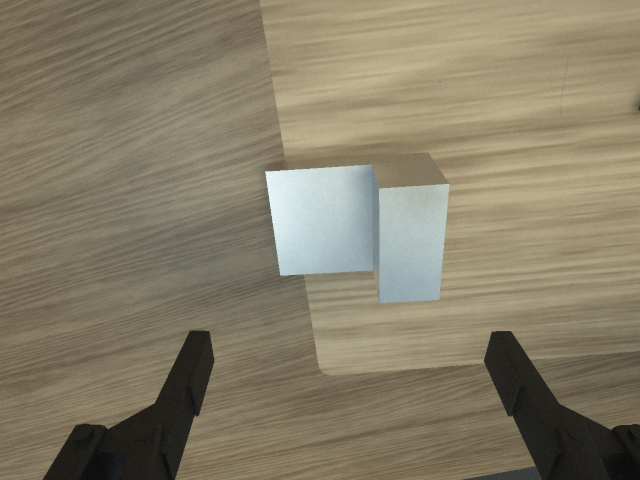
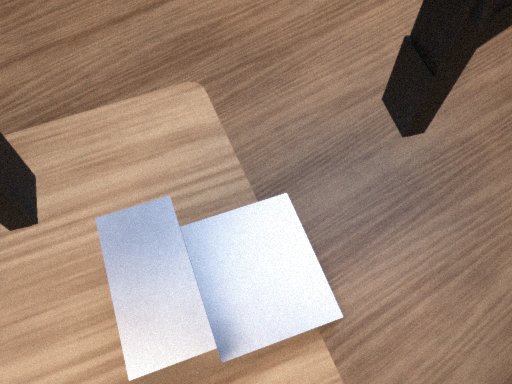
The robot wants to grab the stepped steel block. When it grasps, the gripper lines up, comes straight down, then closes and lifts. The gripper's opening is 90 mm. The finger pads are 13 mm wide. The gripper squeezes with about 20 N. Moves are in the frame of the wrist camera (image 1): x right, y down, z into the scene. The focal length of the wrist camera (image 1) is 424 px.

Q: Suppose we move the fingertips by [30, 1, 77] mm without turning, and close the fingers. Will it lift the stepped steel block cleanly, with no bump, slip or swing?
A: No.

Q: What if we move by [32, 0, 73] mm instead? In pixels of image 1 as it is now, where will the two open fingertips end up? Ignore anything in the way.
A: [313, 309] and [493, 309]

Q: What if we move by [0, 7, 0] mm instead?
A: [212, 368] and [487, 369]
